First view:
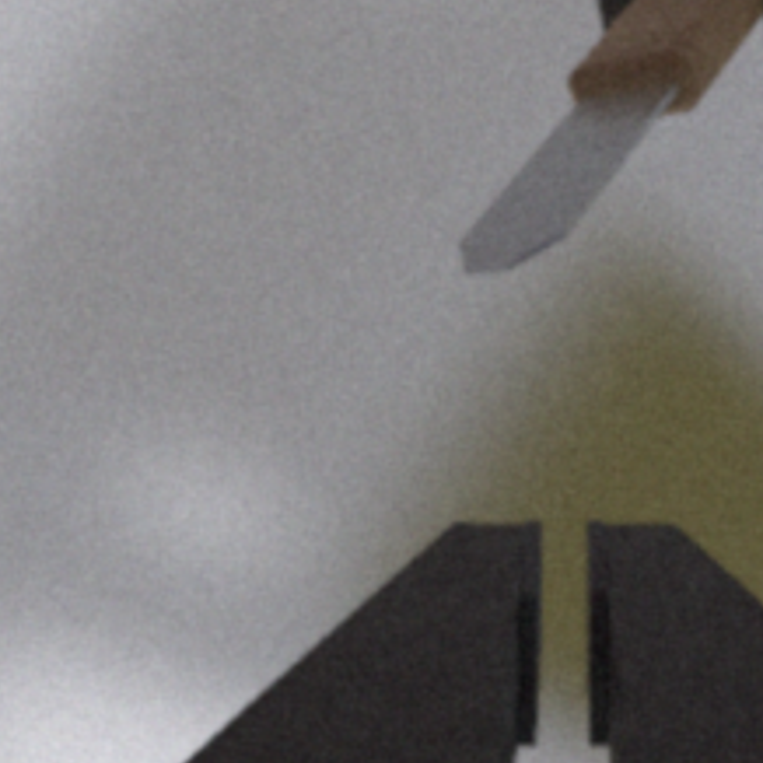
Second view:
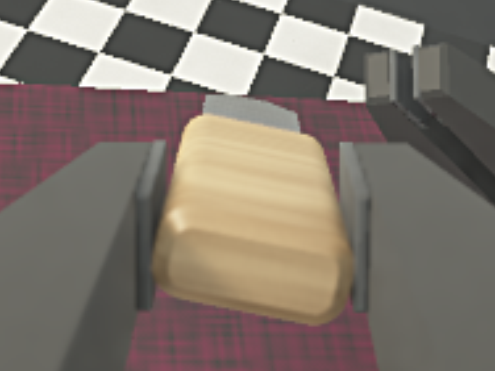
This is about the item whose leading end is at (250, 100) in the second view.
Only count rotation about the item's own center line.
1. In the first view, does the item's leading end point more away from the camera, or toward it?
toward

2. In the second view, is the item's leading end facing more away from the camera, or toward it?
away

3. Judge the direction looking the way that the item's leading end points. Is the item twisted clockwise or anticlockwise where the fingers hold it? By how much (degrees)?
12 degrees clockwise

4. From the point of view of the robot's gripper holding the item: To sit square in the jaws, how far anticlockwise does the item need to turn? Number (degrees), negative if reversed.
+12
